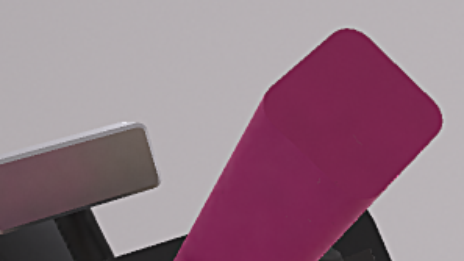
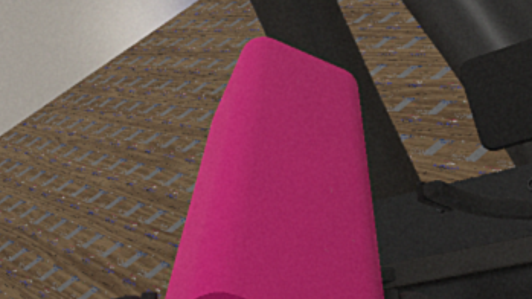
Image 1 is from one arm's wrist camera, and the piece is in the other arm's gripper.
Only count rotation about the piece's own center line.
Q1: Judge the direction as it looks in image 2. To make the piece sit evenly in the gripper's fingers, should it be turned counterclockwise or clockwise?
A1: counterclockwise

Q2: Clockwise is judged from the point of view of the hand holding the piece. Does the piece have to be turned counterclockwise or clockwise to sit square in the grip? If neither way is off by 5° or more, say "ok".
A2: counterclockwise

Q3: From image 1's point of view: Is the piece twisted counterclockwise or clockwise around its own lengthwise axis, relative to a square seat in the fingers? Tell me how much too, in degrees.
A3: counterclockwise, 25°

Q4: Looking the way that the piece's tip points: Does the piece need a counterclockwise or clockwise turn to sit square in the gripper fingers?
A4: counterclockwise

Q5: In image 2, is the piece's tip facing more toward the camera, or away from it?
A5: away
